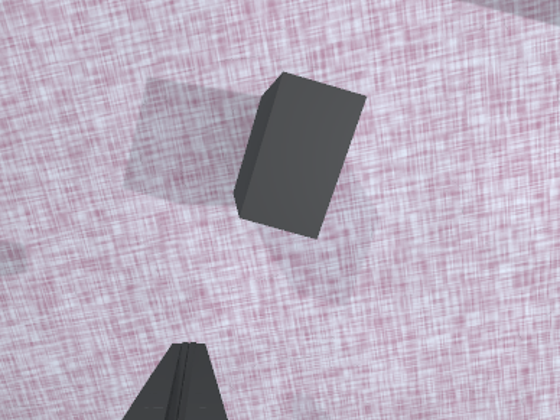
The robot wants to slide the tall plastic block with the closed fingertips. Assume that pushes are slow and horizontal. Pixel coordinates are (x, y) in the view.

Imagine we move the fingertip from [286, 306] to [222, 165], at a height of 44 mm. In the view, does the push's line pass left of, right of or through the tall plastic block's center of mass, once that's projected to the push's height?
Left of it

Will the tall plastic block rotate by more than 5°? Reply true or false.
true
